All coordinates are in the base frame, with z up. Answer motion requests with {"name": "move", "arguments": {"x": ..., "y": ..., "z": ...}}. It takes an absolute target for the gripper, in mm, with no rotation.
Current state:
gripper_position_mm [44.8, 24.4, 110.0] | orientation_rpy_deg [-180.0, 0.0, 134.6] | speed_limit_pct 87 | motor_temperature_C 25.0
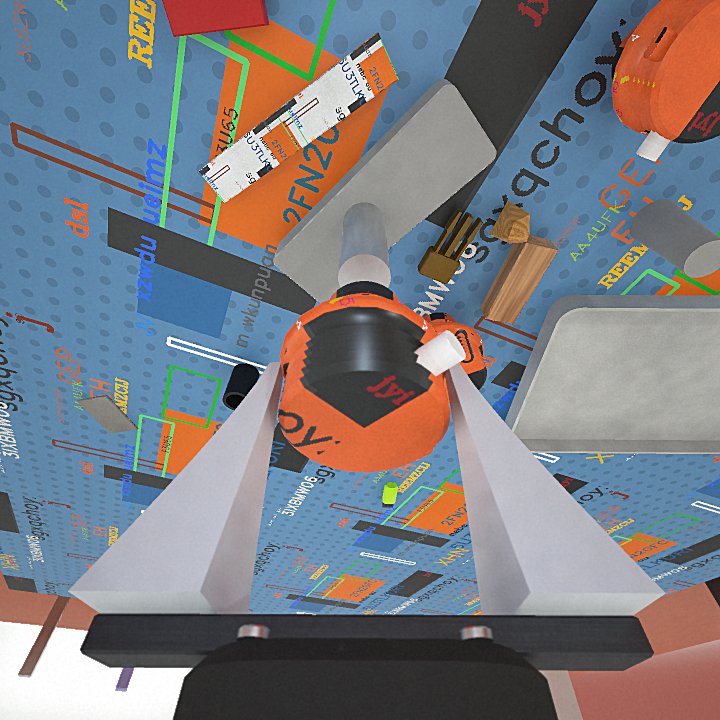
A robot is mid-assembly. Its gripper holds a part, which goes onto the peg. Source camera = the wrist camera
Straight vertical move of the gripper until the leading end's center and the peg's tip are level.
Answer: {"name": "move", "arguments": {"x": 44.8, "y": 24.4, "z": 83.6}}
